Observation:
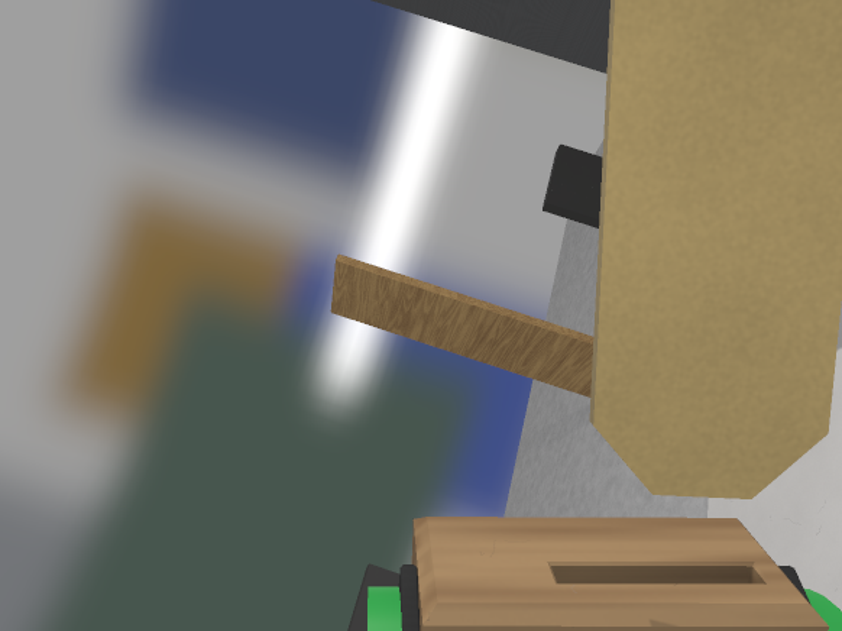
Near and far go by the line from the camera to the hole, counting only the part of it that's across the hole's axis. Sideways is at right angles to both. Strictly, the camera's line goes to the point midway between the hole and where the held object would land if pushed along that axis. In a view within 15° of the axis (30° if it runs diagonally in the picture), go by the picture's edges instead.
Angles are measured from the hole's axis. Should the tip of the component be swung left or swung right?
It should be swung left.
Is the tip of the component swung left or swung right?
It's swung right.
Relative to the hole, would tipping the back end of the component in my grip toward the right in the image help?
Yes
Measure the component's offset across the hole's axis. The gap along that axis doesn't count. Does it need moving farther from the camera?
Yes.
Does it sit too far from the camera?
No.
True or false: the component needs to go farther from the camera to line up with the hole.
True
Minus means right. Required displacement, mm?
3 mm
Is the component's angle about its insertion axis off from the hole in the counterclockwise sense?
No.
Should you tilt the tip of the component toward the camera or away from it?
away
